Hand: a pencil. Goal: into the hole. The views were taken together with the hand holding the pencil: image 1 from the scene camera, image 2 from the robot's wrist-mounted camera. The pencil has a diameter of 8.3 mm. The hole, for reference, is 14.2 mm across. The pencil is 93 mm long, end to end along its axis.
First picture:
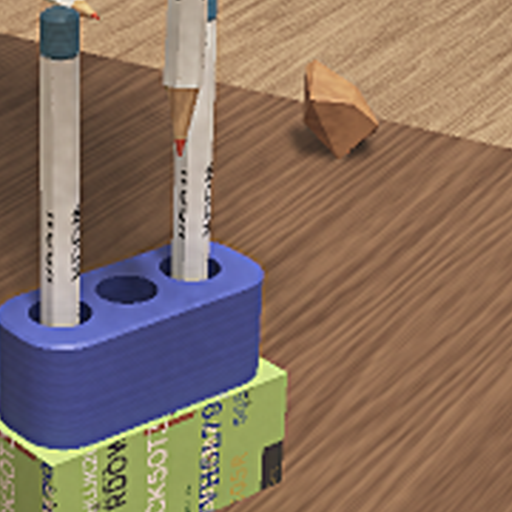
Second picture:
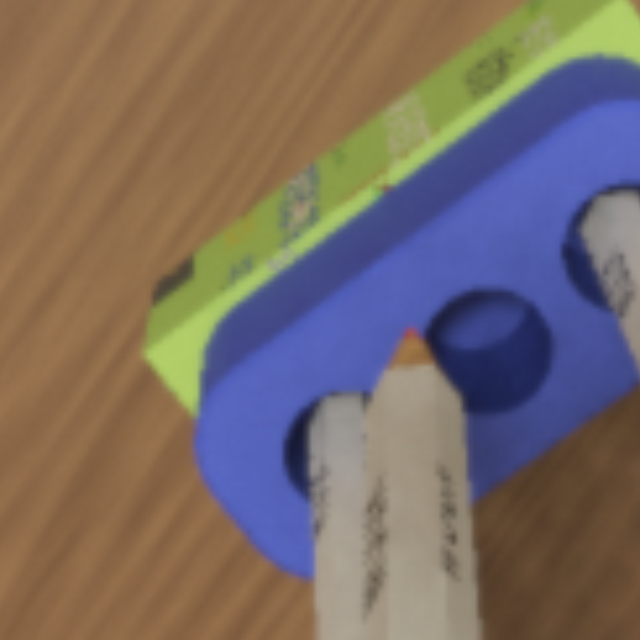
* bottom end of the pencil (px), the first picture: (179, 155)
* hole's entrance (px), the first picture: (126, 289)
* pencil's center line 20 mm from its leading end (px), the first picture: (184, 61)
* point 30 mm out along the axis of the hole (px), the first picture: (128, 166)
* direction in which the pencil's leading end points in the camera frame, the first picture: [-0.02, 0.94, 0.34]
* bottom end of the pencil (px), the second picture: (410, 332)
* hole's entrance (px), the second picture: (487, 352)
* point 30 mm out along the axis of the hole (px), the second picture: (511, 446)
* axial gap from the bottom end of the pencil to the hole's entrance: 38.3 mm
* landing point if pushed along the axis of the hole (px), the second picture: (392, 225)
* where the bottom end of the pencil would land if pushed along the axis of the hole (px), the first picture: (175, 318)
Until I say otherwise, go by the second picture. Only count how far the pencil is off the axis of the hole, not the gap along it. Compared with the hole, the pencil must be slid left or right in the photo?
Right
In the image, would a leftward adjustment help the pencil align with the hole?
No
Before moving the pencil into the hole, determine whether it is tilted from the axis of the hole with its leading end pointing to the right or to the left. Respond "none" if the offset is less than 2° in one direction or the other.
right
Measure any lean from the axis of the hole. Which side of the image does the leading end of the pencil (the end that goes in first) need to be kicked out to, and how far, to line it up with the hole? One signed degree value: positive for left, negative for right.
3°
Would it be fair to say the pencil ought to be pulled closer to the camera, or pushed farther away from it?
pushed
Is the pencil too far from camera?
No
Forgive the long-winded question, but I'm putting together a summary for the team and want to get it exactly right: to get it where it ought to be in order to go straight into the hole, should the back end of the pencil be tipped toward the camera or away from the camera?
Toward
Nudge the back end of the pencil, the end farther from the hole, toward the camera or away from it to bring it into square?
Toward the camera
